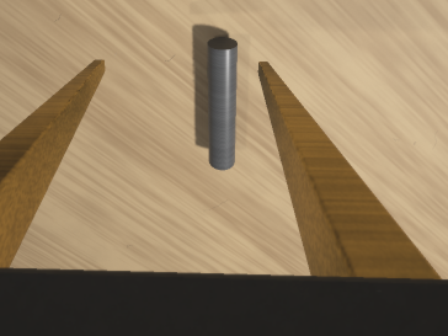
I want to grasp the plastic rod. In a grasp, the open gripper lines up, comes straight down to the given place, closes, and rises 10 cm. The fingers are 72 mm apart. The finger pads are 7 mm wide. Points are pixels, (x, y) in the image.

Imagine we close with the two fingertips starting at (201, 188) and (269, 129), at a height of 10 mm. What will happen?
A finger catches its edge, and pushes it aside.
